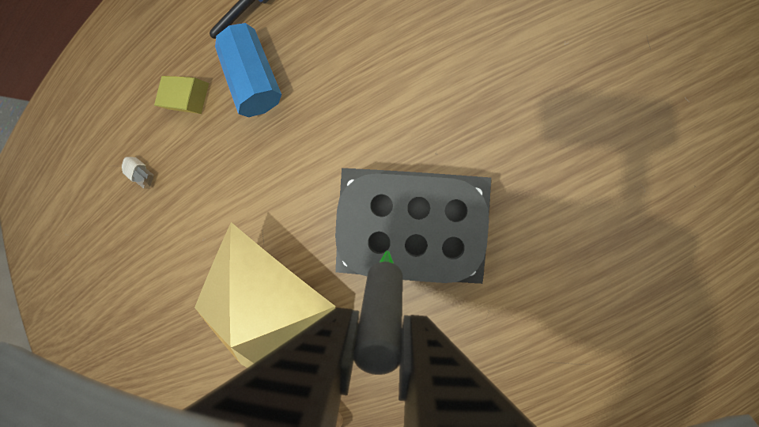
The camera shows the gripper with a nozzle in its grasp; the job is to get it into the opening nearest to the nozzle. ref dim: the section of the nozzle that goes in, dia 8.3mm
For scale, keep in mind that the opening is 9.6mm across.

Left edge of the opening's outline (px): (367, 242)

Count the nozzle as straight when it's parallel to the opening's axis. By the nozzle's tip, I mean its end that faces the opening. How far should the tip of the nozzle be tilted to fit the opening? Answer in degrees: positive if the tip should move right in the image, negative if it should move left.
+2°

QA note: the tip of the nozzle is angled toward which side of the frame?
Left
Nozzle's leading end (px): (387, 252)
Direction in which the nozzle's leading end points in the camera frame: [0.06, -0.34, 0.94]
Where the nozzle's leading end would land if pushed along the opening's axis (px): (391, 247)

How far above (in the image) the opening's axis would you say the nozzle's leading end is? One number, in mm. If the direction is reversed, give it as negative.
-1.8

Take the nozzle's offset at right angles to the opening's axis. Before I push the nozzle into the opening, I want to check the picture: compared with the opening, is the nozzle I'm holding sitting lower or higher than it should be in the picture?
lower

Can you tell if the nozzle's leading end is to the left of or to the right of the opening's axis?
Right

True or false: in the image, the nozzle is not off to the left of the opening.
True
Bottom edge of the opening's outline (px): (379, 253)
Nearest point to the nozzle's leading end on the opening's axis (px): (373, 247)

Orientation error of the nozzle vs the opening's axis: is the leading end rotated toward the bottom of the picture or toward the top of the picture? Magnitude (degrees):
18° up

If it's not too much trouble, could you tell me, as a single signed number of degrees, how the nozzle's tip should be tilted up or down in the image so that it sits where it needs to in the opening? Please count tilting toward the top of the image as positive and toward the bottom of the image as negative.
-18°
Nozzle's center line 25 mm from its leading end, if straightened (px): (380, 263)
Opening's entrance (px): (379, 242)

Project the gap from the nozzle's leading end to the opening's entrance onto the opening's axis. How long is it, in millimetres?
Can't tell exactly when looking along the axis: about 4 to 21 mm. A side view would help.
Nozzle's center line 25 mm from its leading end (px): (384, 286)
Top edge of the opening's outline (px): (379, 231)
